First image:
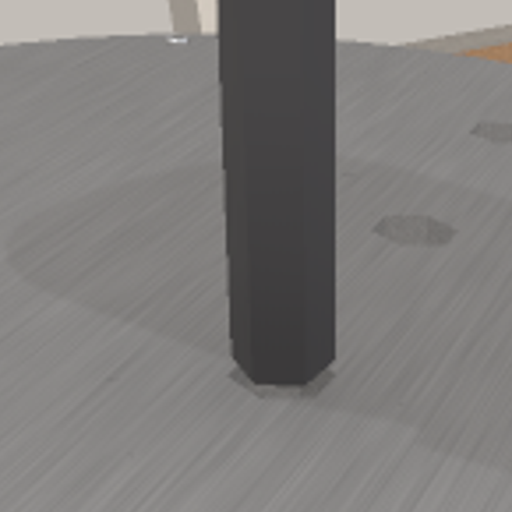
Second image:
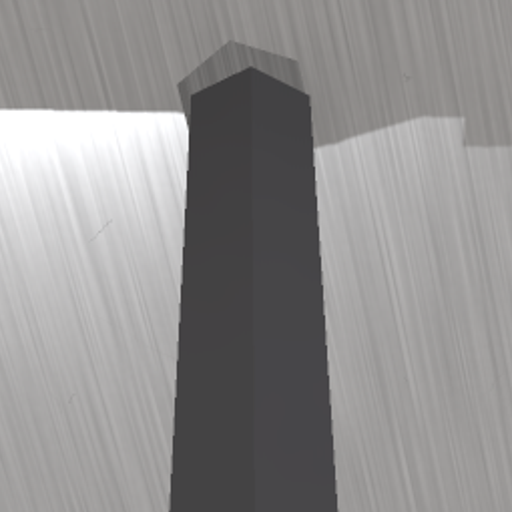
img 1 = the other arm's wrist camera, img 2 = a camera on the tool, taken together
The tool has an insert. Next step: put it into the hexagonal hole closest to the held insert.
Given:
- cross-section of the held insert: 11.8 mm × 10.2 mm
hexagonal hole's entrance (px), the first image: [281, 375]
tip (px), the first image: [283, 363]
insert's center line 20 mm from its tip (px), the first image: [280, 207]
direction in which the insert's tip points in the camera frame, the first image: [0.02, 0.81, 0.58]
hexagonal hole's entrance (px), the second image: [245, 104]
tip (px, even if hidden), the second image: [250, 119]
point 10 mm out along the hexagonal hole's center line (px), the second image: [242, 154]
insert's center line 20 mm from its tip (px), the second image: [251, 264]
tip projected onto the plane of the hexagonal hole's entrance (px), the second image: [250, 110]
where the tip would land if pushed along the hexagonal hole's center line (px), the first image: [282, 377]
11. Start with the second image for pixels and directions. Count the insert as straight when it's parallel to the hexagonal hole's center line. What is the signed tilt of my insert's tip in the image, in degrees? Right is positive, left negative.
-1.6°
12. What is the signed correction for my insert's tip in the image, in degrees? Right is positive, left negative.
1.6°
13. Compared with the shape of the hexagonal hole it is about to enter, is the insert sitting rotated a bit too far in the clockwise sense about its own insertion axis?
Yes
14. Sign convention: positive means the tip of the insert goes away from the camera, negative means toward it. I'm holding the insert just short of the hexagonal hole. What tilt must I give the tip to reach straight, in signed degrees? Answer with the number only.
9.0
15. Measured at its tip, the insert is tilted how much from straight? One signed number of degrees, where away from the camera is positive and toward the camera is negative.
-9.0°
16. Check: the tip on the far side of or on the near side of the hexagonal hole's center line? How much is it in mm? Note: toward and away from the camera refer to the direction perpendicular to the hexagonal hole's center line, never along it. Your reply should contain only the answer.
0.5 mm to the far side
